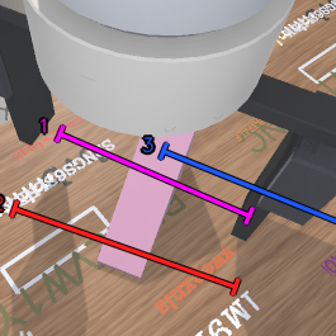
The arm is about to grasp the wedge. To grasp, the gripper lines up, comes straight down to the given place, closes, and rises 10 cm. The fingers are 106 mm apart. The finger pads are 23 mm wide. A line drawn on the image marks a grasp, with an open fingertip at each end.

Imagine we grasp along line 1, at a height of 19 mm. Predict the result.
It's held firmly, and lifts cleanly.
